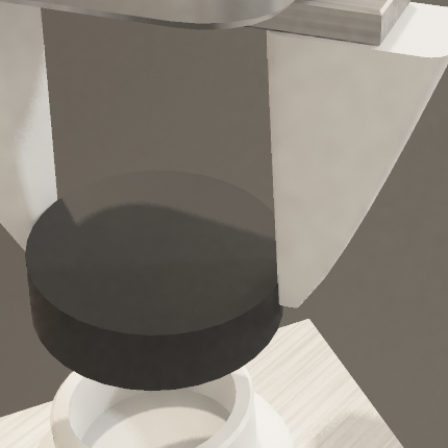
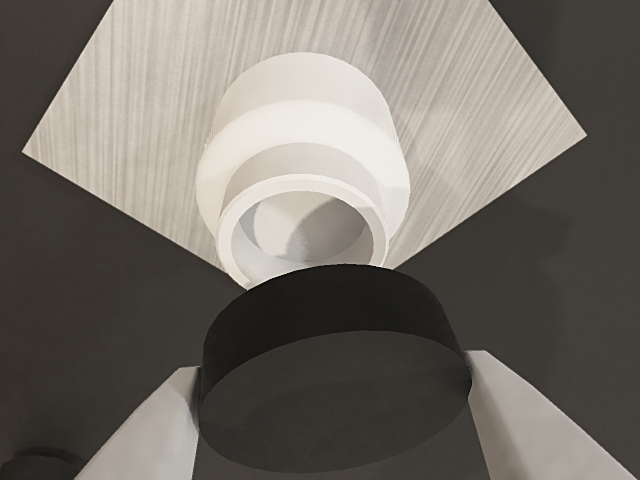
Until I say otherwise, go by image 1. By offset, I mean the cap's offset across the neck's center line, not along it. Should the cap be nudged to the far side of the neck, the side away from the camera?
Yes
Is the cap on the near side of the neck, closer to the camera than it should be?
Yes
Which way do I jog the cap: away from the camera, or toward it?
away
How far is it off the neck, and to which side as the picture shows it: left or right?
4.3 mm to the right
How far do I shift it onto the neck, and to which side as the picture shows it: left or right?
4.3 mm to the left
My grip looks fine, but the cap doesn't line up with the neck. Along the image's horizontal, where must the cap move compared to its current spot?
To the left of it.
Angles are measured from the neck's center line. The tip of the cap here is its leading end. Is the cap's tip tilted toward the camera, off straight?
No.
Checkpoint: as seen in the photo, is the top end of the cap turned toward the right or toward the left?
right
